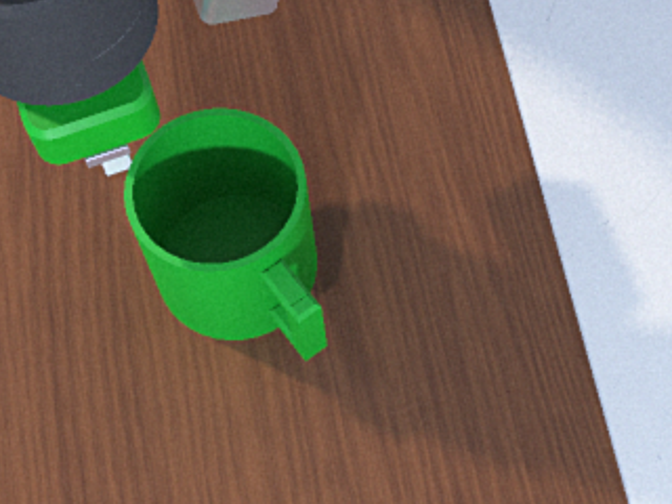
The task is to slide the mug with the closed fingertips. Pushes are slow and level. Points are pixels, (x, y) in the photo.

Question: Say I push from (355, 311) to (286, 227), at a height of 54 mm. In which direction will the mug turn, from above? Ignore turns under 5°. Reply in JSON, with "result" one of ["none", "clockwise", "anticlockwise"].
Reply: {"result": "anticlockwise"}
